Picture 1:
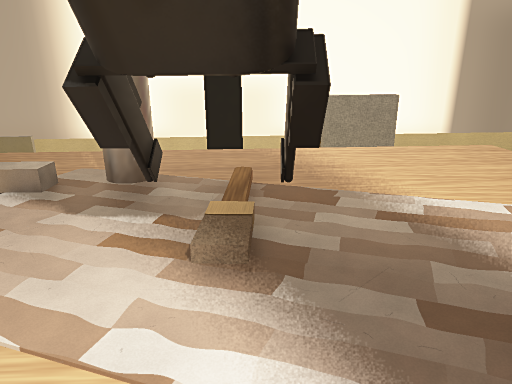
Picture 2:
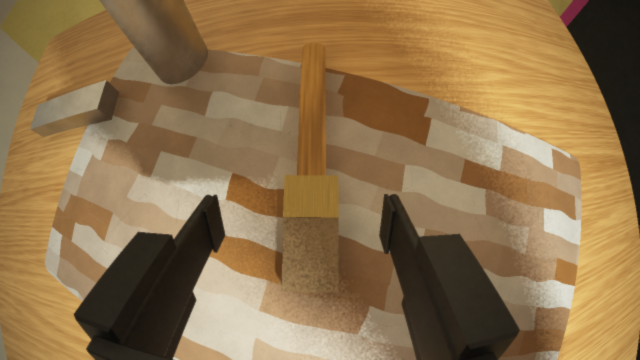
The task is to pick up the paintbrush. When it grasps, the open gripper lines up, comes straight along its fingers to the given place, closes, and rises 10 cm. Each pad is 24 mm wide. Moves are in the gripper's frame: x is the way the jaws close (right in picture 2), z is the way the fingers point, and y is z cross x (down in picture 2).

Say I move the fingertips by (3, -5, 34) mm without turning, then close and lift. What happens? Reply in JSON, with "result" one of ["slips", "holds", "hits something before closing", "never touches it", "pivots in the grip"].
{"result": "never touches it"}

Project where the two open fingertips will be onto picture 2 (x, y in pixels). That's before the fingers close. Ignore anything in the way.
(242, 176) and (375, 176)

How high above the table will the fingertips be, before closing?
24 mm

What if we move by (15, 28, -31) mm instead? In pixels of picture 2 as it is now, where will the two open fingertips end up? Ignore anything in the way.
(246, 303) and (417, 300)

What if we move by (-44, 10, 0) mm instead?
(154, 228) and (289, 233)

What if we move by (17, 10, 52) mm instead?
(273, 188) and (390, 187)

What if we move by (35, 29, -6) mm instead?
(293, 270) and (438, 264)

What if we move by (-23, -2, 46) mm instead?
(210, 175) and (330, 174)

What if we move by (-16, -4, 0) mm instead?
(192, 207) and (349, 208)

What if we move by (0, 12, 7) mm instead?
(229, 227) and (376, 227)
